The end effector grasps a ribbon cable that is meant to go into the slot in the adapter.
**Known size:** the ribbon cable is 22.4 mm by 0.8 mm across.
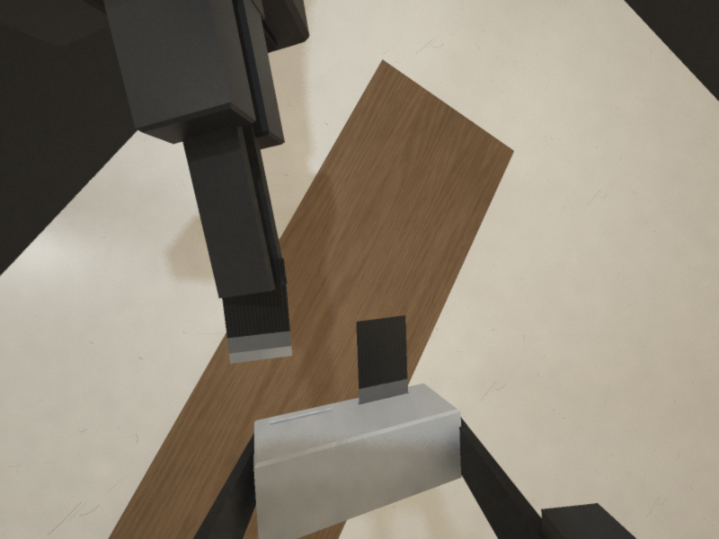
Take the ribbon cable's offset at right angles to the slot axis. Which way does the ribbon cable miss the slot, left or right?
left
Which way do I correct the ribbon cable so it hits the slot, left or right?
right
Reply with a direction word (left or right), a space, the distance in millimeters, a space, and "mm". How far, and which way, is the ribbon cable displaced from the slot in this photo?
left 13.7 mm
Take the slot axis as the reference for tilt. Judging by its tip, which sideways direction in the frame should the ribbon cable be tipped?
Left
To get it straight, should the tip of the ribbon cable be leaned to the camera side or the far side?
Lean it 6.3° to the camera side.
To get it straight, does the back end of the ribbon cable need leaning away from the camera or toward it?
Away from the camera
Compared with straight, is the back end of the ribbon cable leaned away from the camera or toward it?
Toward the camera
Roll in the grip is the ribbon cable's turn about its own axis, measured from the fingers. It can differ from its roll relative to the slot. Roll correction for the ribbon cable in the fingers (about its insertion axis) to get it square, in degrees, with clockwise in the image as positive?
20.6°
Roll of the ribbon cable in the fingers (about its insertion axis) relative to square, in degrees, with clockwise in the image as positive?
-20.6°
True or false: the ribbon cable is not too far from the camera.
False
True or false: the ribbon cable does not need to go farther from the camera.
True
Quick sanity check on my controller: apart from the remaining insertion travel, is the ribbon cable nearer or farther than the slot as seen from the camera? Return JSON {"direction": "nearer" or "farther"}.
{"direction": "farther"}
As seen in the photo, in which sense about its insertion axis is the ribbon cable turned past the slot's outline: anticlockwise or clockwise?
clockwise
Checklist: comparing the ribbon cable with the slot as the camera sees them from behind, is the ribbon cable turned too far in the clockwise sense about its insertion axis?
Yes
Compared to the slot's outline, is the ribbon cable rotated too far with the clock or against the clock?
with
